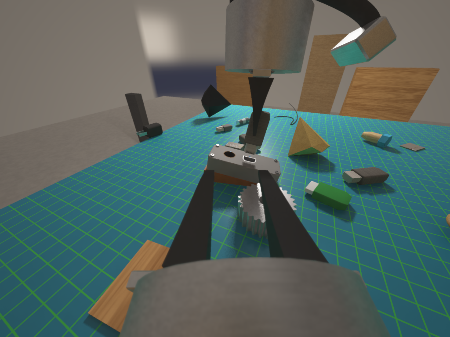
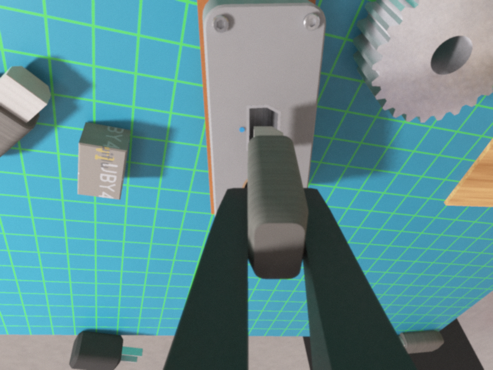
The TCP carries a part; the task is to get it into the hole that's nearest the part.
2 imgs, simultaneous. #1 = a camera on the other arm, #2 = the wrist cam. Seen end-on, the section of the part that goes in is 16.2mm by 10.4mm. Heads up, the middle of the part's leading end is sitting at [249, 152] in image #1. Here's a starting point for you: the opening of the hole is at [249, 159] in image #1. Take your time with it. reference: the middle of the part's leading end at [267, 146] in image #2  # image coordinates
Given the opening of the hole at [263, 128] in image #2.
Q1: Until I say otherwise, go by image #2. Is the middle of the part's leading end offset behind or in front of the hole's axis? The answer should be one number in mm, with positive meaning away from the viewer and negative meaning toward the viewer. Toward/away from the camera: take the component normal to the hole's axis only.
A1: 2
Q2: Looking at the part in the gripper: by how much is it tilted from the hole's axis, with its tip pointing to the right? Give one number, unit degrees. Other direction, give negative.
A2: 6.2
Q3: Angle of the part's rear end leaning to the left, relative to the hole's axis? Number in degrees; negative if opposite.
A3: 6.2
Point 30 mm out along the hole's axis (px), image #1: [255, 139]
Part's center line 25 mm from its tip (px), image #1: [255, 134]
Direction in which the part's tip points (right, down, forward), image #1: [-0.19, 0.86, 0.48]
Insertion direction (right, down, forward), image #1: [-0.18, 0.80, 0.57]
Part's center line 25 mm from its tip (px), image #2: [271, 185]
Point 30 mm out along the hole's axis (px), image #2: [277, 169]
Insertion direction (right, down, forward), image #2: [-0.11, -0.55, 0.83]
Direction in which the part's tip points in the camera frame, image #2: [0.00, -0.56, 0.83]
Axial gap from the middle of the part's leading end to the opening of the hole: 11 mm
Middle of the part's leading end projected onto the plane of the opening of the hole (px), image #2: [263, 133]
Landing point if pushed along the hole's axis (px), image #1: [247, 159]
